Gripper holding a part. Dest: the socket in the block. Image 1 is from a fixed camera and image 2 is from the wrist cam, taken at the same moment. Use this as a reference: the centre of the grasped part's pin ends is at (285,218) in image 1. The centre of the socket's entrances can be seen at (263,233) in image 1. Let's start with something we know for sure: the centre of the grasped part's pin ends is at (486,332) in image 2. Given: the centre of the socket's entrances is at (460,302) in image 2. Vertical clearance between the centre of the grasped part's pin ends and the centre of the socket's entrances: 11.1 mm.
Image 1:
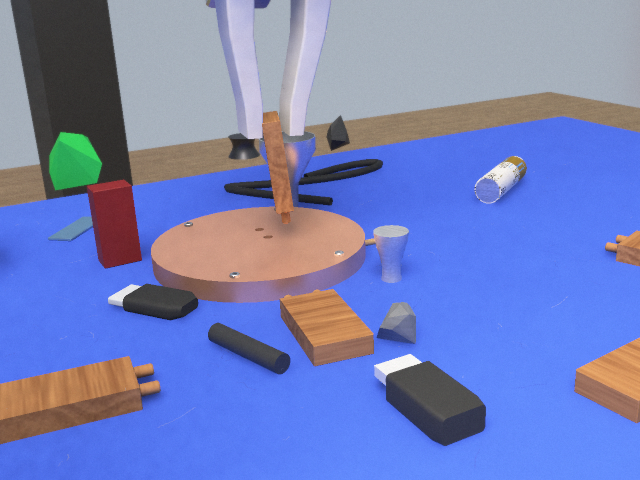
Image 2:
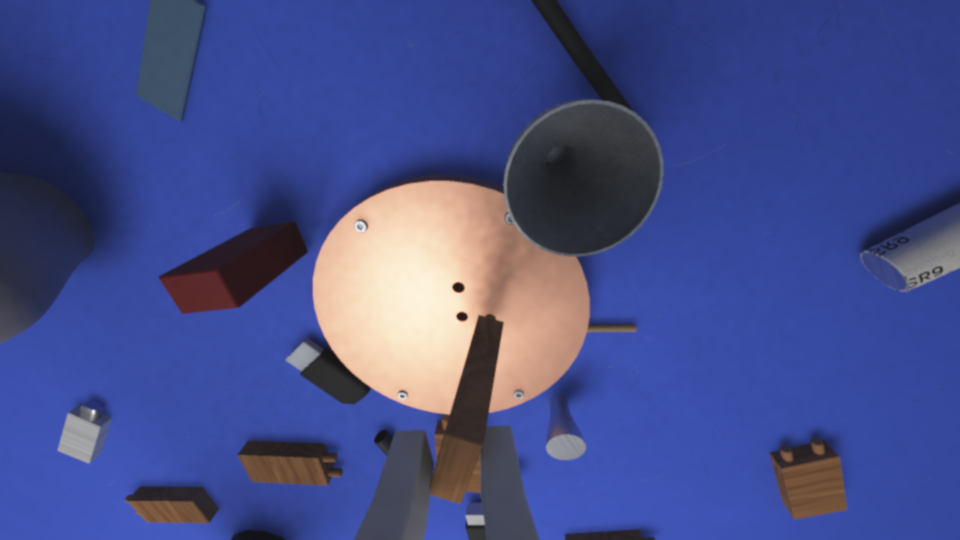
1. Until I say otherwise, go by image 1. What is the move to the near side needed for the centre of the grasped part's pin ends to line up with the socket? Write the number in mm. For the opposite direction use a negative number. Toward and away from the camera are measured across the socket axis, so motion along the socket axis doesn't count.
-5.0
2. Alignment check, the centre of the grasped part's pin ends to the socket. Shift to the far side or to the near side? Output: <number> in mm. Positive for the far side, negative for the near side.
5.0
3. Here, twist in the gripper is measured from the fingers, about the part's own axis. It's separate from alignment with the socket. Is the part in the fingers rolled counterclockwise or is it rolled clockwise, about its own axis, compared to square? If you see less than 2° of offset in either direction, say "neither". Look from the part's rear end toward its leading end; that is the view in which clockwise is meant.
clockwise
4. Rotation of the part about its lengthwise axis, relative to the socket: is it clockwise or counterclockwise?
clockwise
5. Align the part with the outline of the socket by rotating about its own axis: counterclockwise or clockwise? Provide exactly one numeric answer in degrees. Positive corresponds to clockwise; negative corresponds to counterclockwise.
-18
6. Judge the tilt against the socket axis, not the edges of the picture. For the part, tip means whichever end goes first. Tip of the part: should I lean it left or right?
Left.
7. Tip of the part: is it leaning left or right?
Right.
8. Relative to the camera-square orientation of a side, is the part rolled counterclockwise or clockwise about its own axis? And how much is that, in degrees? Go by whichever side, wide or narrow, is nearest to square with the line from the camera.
counterclockwise, 1°
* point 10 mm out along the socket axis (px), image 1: (262,218)
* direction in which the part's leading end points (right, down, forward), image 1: [0.12, 0.92, 0.38]
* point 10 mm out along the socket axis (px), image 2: (457,314)
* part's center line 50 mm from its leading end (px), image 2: (464,424)
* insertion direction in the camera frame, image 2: [0.06, -0.45, 0.89]
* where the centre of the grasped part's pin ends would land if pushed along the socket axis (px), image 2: (487,318)
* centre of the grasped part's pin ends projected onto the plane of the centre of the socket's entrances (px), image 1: (286,234)
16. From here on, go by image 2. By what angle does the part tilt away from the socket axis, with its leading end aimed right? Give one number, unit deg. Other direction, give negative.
5
